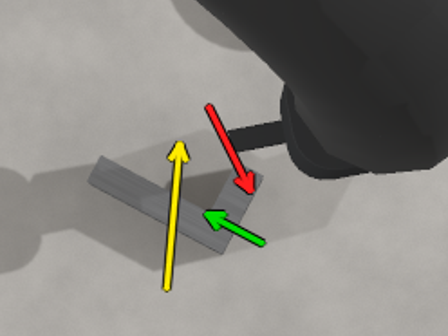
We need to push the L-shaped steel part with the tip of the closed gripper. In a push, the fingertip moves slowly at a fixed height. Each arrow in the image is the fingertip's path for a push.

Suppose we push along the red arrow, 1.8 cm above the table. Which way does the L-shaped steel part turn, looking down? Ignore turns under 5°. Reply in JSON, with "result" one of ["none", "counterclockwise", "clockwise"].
{"result": "clockwise"}
